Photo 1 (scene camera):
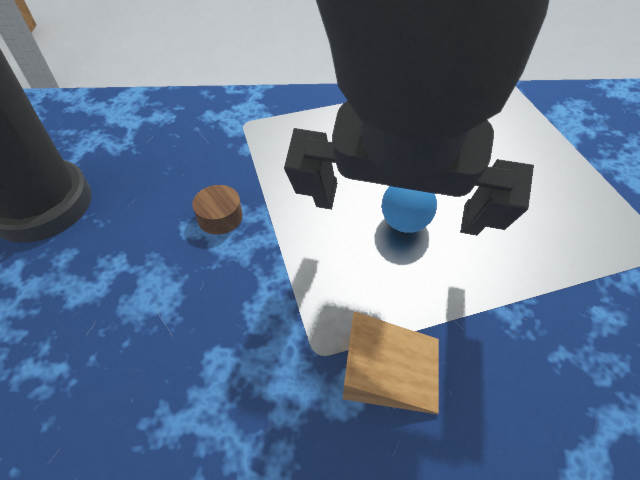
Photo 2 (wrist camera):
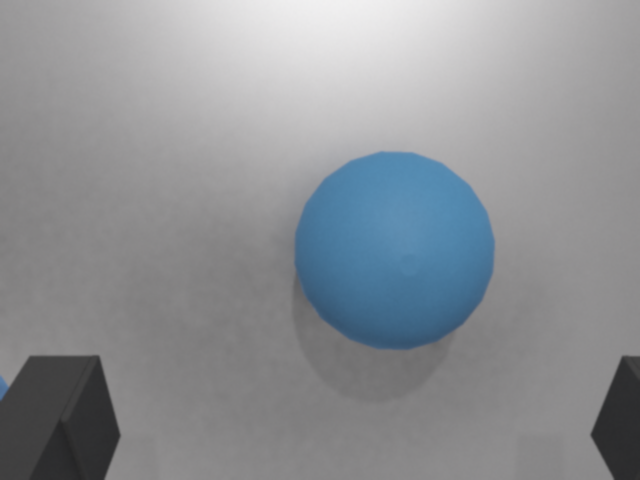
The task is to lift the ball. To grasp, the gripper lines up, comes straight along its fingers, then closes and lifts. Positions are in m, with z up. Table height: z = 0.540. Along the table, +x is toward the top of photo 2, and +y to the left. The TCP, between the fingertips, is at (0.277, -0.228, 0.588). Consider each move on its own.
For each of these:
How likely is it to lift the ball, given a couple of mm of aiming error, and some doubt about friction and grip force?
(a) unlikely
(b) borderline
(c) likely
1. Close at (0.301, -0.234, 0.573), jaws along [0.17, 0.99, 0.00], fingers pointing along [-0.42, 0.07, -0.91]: c
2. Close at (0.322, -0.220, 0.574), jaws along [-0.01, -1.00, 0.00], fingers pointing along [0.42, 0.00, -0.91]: b
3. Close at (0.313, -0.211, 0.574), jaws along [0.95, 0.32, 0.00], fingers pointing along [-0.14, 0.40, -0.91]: a
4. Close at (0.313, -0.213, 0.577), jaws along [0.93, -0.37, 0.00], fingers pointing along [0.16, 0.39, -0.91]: a
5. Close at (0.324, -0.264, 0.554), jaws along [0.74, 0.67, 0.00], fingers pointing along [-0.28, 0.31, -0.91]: a
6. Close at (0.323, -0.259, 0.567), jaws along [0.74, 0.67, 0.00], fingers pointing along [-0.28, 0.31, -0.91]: a
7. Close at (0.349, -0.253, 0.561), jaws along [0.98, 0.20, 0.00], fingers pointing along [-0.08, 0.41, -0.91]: a
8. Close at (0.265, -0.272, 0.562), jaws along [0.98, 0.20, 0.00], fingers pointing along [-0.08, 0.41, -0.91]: a
